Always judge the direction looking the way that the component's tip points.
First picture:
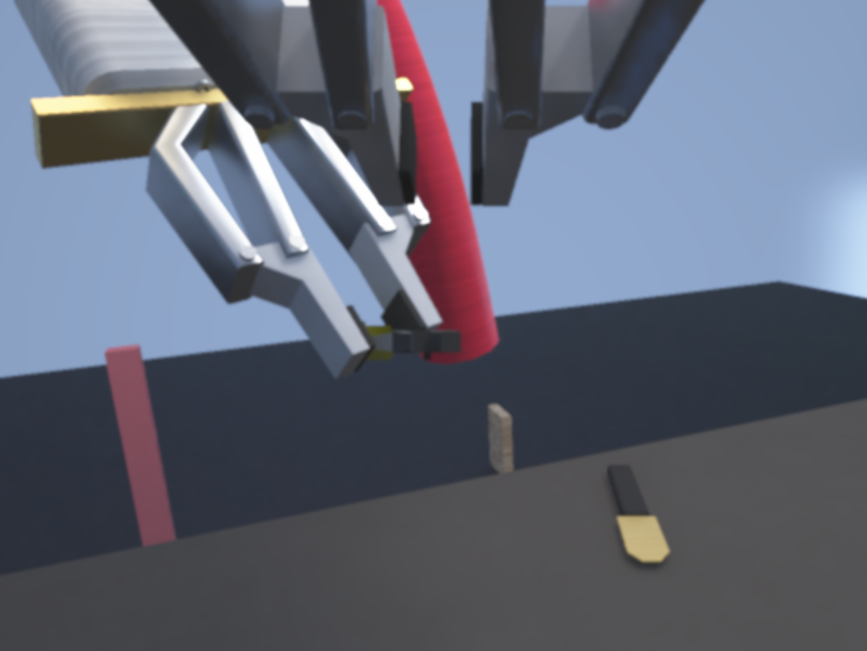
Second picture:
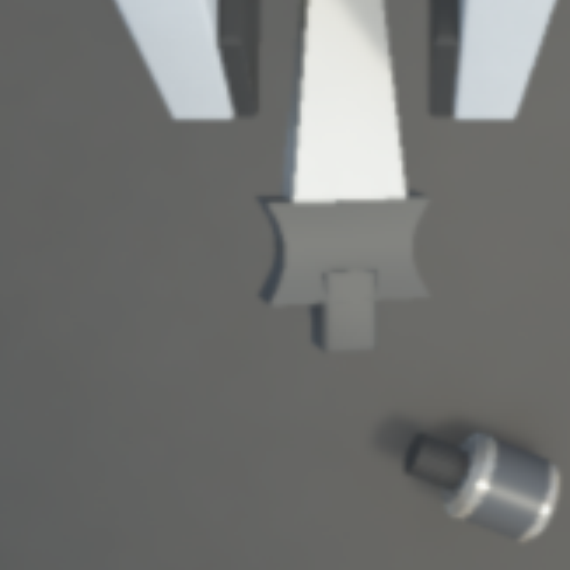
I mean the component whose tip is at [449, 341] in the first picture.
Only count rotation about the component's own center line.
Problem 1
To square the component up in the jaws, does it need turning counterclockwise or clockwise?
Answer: clockwise
